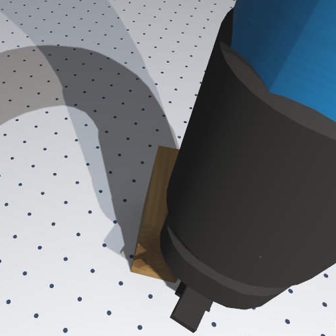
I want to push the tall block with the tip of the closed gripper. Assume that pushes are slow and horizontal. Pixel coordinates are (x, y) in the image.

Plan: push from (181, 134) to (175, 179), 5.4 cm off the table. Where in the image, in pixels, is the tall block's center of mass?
(167, 217)

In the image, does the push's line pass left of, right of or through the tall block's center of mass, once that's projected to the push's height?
Through it

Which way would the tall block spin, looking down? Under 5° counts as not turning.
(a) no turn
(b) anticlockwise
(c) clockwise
a
